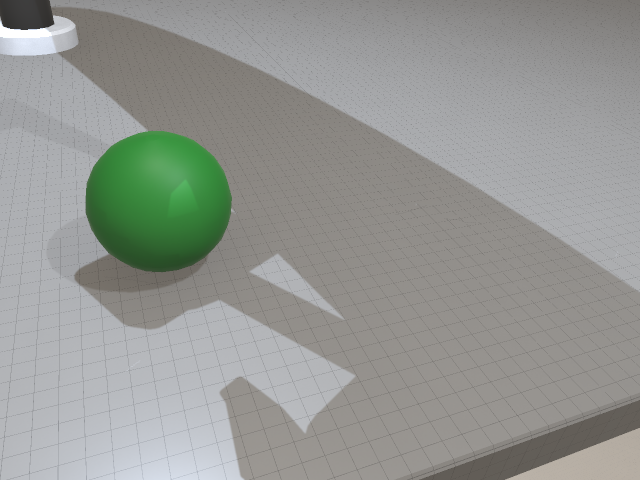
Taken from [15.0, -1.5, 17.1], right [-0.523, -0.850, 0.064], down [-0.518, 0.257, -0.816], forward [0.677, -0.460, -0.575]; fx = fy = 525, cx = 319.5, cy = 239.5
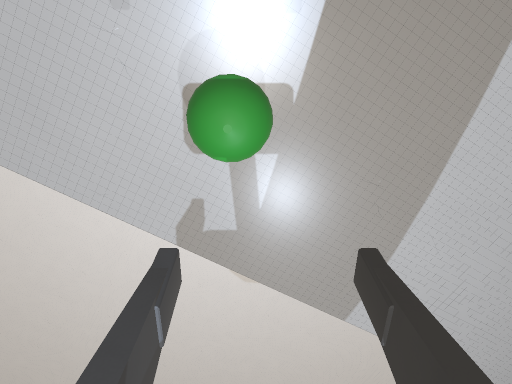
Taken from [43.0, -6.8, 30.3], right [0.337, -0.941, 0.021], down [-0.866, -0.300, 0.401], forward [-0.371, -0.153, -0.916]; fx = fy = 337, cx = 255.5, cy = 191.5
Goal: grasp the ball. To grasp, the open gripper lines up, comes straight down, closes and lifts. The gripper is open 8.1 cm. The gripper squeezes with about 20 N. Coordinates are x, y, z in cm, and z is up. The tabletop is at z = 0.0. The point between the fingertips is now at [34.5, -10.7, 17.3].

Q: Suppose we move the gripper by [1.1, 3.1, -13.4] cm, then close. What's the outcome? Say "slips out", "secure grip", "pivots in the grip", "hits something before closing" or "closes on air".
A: secure grip
